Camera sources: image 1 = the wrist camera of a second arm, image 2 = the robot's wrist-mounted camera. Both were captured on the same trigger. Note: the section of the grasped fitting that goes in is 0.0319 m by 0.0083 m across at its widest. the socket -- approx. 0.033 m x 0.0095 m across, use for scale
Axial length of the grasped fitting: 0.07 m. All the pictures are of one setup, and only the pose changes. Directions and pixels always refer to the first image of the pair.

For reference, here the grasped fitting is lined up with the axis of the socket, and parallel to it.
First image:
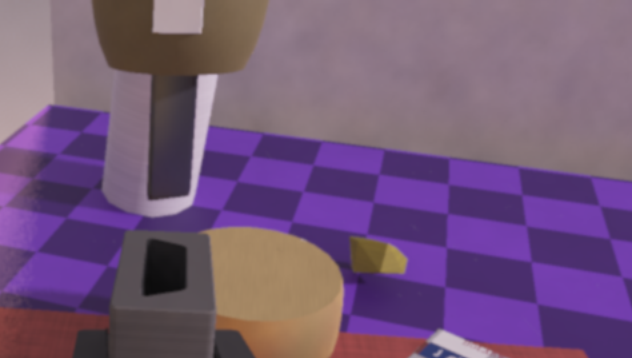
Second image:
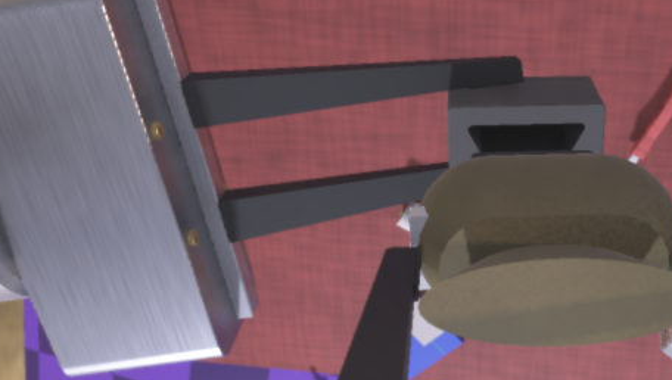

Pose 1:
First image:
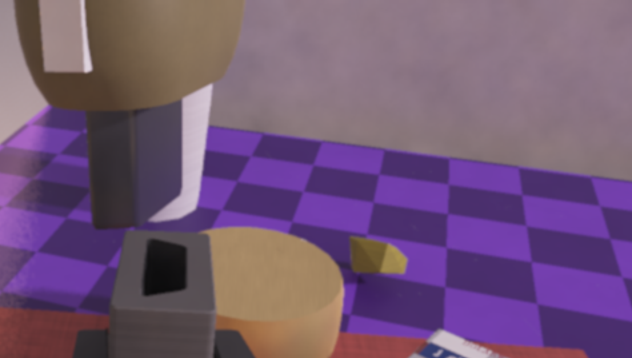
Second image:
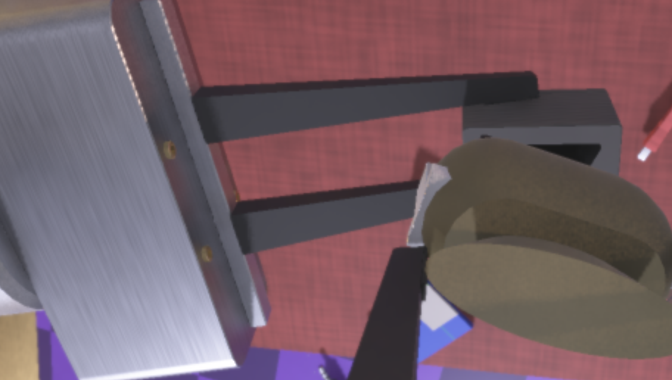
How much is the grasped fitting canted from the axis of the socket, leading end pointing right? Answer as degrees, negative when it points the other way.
+3
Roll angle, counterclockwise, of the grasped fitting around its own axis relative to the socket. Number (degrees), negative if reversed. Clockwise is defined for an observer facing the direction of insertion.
-21
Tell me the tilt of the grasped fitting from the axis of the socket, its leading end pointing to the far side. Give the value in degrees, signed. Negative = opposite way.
0
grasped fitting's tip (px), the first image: [143, 208]
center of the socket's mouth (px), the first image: [165, 265]
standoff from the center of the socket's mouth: 13.9 mm

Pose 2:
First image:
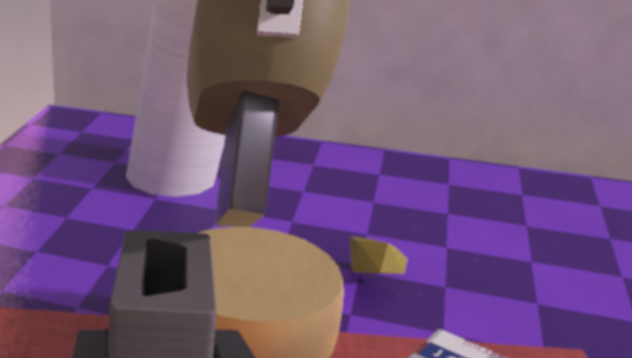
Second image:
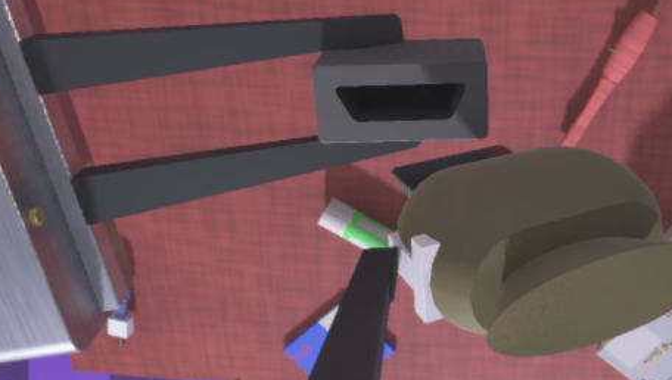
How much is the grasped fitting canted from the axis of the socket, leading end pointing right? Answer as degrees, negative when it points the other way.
-2
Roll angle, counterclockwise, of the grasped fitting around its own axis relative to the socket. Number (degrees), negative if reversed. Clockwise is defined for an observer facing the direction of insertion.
+1
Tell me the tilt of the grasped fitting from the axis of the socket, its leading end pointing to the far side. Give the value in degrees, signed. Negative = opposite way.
-26
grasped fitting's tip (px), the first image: [239, 219]
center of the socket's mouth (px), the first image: [165, 265]
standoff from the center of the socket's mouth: 7.2 mm

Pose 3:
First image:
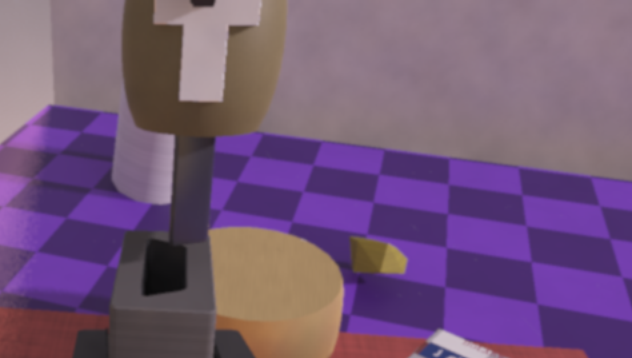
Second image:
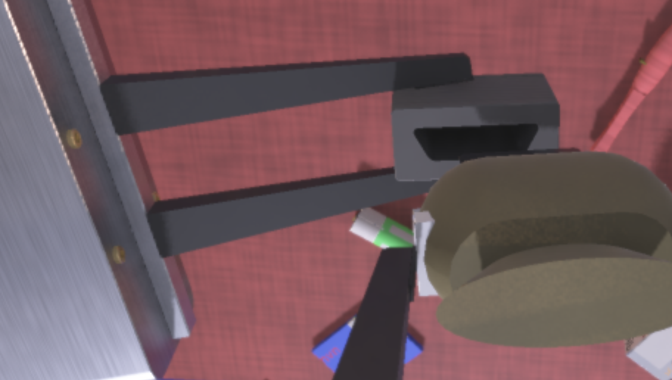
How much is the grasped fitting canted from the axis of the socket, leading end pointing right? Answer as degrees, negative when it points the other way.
0
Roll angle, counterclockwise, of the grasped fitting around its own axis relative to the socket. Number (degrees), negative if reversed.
0
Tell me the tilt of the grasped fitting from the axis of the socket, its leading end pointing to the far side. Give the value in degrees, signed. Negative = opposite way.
-3
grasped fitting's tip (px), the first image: [187, 225]
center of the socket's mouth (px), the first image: [165, 265]
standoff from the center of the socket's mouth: 5.5 mm

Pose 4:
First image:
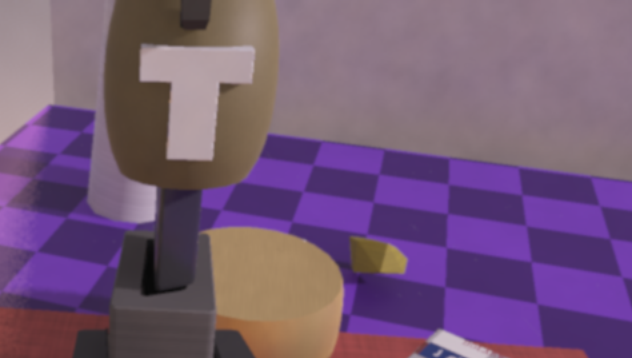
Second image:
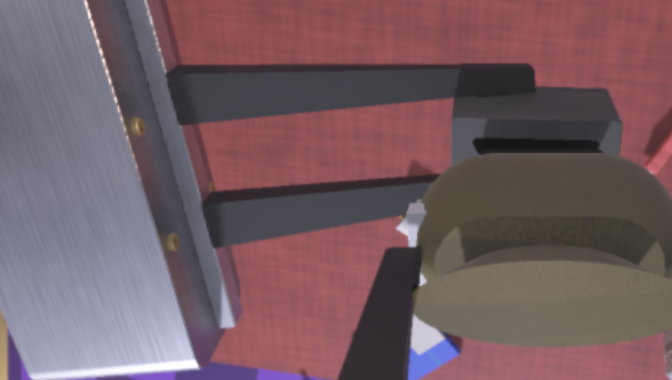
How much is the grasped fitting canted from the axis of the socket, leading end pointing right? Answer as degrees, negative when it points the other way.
-1
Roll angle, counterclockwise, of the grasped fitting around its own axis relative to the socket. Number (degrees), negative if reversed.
+2
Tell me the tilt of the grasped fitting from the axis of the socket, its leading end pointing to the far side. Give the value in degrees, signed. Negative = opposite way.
+2
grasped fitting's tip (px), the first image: [173, 260]
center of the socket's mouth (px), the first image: [165, 265]
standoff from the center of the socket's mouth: 0.7 mm
